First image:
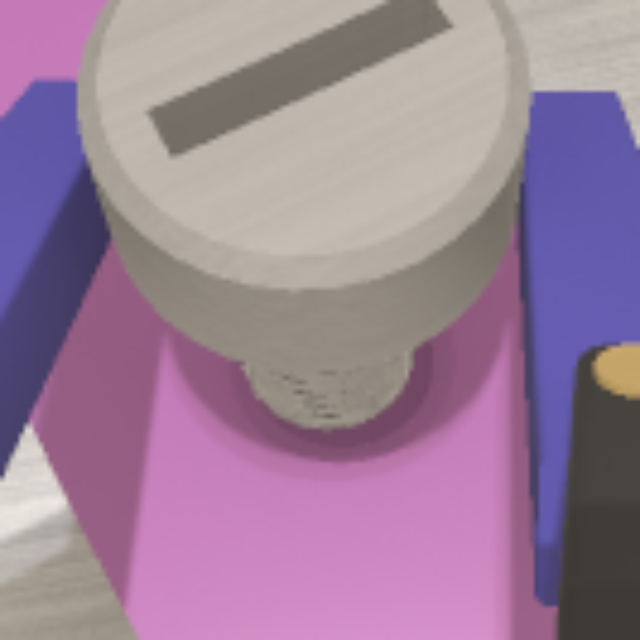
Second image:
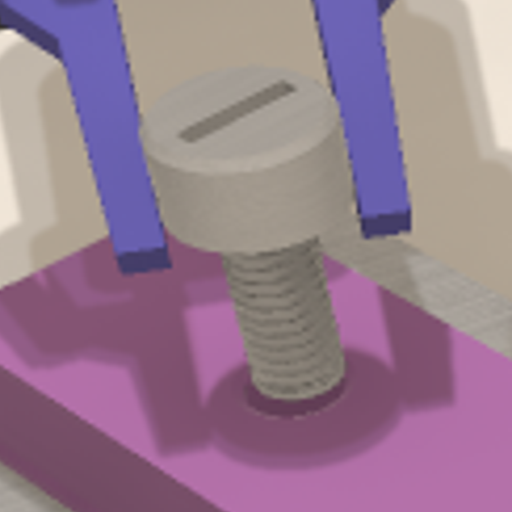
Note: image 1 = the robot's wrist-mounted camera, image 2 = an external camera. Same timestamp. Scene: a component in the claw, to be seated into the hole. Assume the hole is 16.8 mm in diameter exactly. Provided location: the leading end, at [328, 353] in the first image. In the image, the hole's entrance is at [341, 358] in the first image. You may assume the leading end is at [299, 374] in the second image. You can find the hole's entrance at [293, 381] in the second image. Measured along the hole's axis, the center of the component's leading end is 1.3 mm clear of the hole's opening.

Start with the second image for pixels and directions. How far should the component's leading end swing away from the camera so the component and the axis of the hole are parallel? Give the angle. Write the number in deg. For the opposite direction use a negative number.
-1

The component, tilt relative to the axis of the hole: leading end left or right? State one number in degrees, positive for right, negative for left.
1

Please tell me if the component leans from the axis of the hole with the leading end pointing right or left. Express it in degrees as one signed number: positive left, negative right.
-1
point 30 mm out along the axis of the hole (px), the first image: [321, 216]
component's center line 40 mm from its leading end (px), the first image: [308, 141]
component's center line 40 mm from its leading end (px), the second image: [250, 165]
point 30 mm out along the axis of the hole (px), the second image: [261, 226]
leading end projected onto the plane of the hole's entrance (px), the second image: [300, 380]
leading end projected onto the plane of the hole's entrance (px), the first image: [328, 358]
